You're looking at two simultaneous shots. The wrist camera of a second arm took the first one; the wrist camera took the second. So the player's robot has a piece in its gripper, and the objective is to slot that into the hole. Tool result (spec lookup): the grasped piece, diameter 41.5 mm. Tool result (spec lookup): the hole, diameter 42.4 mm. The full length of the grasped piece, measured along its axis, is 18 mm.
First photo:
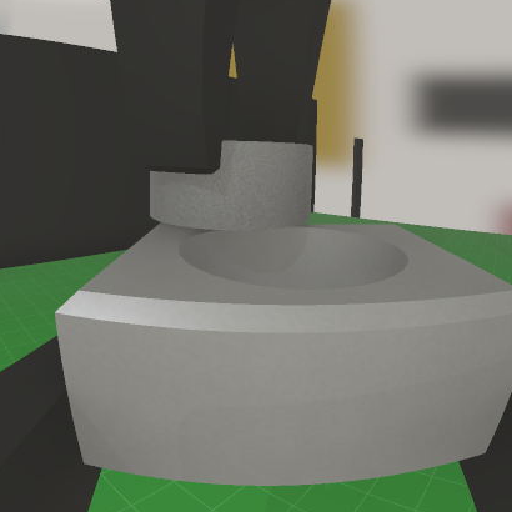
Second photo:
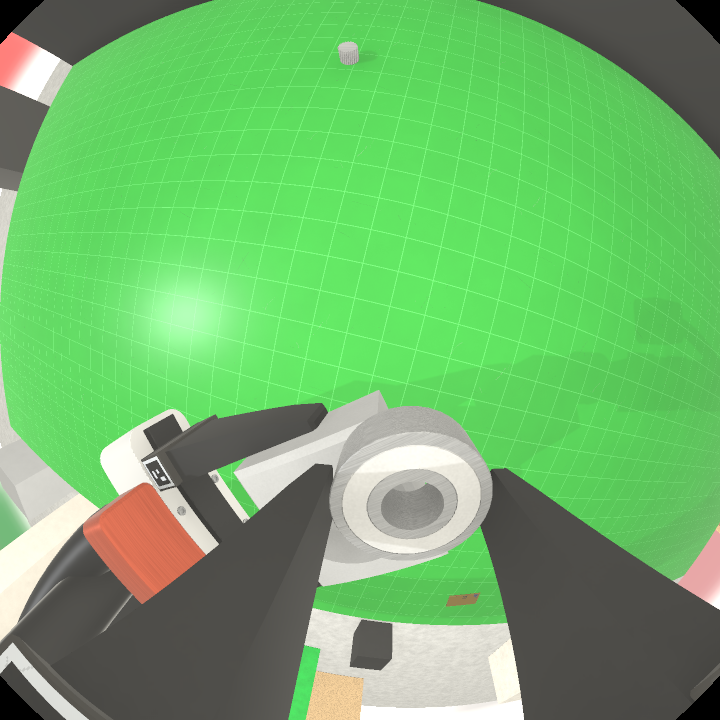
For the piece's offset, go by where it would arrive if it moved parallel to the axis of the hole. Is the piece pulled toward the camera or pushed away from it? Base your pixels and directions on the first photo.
pushed
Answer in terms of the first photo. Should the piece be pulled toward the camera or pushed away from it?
pulled
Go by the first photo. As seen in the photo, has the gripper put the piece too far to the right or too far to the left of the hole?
It has put it too far to the left.
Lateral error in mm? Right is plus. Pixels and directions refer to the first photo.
-14.1 mm
